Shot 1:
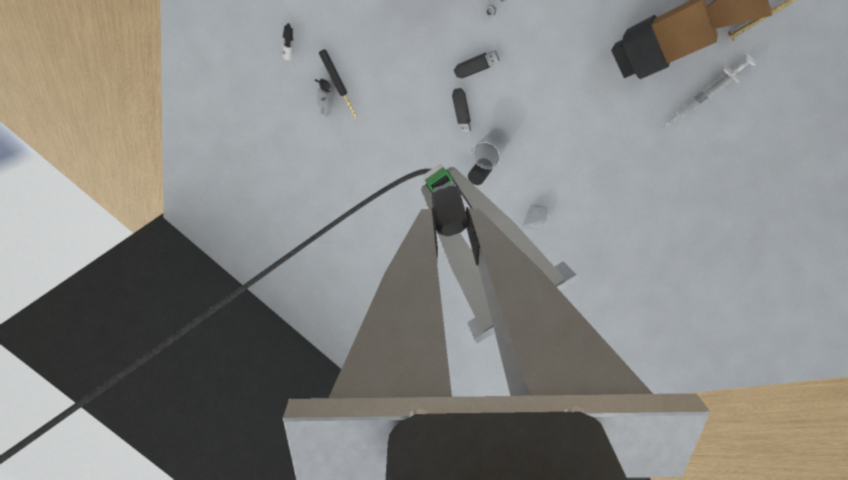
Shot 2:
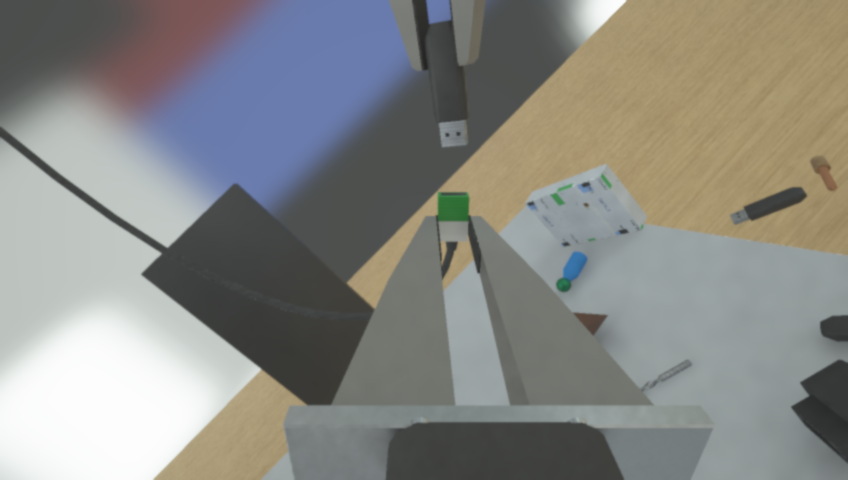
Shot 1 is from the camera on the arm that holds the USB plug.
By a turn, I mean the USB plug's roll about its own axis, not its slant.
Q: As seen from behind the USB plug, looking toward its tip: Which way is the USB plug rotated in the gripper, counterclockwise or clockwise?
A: Counterclockwise
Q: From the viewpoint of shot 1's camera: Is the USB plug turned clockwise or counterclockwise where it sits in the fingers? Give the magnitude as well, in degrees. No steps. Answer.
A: 18° counterclockwise
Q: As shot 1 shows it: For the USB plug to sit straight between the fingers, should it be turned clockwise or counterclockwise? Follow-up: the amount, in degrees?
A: 18° clockwise
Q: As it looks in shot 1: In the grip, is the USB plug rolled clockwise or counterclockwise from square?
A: Counterclockwise
